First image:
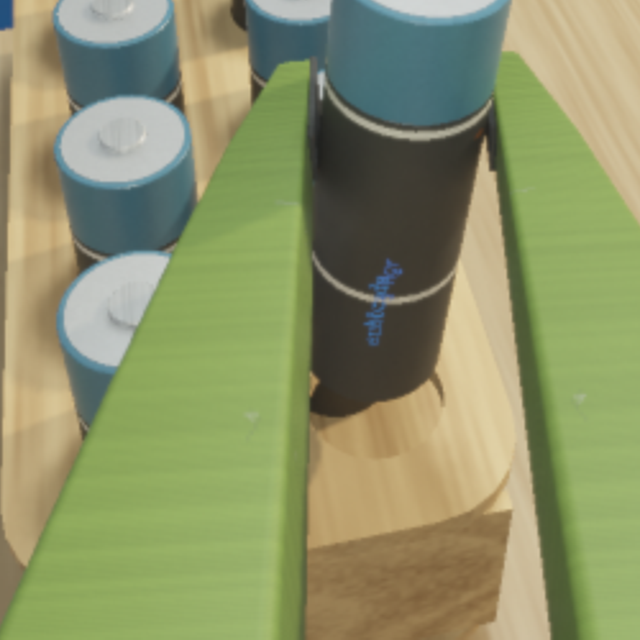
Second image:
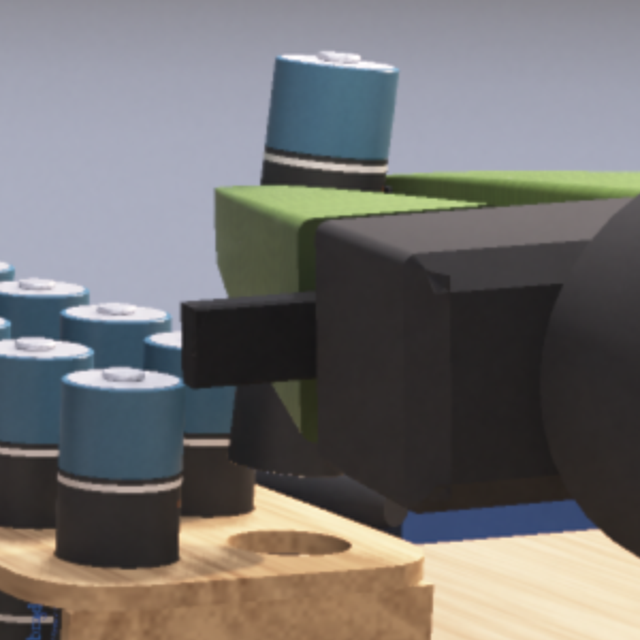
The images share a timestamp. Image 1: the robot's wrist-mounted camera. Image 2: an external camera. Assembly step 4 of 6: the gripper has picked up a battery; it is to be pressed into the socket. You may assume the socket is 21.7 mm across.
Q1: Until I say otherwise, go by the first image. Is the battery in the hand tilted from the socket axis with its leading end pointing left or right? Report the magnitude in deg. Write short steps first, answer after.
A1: Leading end at [370, 343]
50 mm back along its center line: [407, 95]
If it were straight, that would be at [375, 94]
The difference has a component of 31.9 px right
At about 8.03 px/mm, that's 31.9 / 8.03 = 4.0 mm
Its back end leans asin(4.0 / 50) = 5° that way, so its leading end points left
=> Left, 5 degrees
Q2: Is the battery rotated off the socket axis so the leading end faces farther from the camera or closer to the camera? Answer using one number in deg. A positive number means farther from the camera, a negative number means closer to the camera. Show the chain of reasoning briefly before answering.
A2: If it were straight, the battery would be seen about 37° from end-on
It's seen about 37° from end-on
Its back end leans 37 - 37 = 0°
=> 0
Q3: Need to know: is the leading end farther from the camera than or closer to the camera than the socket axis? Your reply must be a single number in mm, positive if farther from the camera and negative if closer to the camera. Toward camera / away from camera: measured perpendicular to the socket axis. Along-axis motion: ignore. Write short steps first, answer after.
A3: The first image: leading end at [370, 343], socket at [375, 397]
The second image: leading end at [287, 466], socket at [289, 542]
Let g be the gap along the axis, d the offset away from the first image's camera, and s the offset to the right in the first image
s ≈ -0.9 mm
In the first image it looks 7.7 mm out along the axis: 0.57 g + 0.82 d = 7.7
In the second image it looks 13.2 mm out along the axis: 0.98 g + 0.2 d + 0.06 s = 13.2
Solving: g = 13.5 mm, d = 0.0 mm
=> 0.0
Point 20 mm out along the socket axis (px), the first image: [377, 316]
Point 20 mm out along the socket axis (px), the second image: [294, 429]
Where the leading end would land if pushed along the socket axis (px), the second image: [284, 543]
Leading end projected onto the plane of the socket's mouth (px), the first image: [369, 397]
